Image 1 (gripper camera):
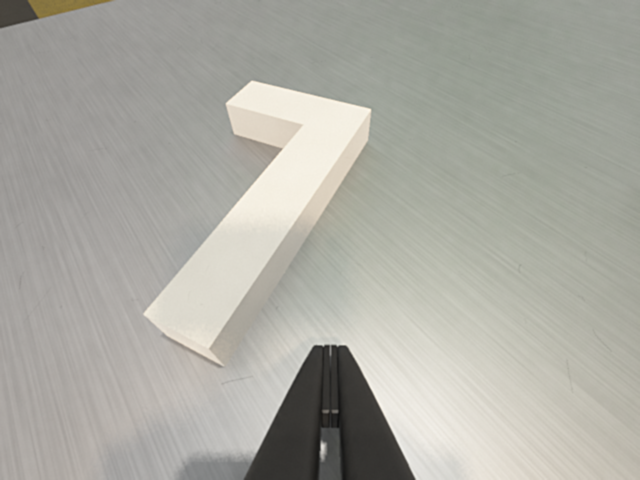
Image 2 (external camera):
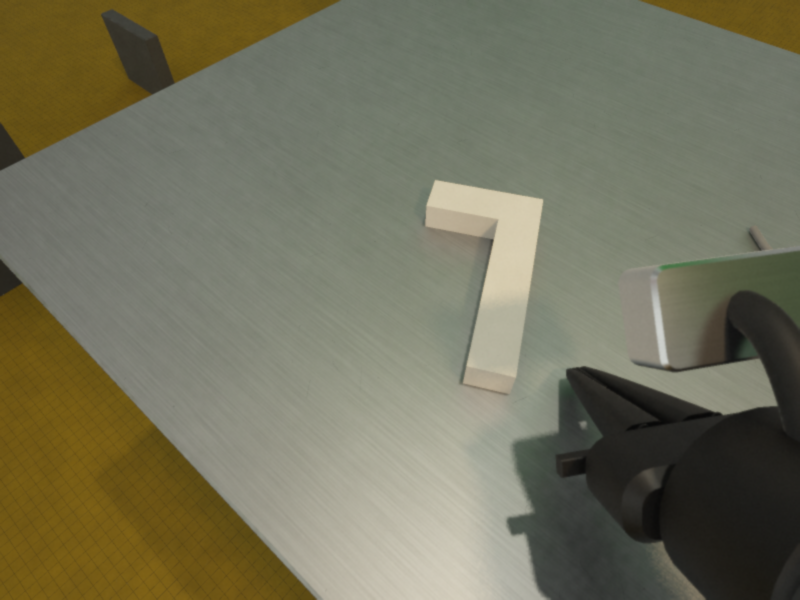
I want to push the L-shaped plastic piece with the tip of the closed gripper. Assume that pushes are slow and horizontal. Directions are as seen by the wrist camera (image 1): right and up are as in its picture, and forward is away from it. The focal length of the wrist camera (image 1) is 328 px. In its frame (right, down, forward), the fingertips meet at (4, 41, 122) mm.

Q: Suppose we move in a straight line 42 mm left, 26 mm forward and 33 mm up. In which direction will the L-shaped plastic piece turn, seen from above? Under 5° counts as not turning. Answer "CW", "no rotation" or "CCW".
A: CW

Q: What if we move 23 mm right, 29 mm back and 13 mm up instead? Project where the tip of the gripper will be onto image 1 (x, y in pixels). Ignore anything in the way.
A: (414, 338)

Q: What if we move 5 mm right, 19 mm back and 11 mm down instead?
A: (349, 407)
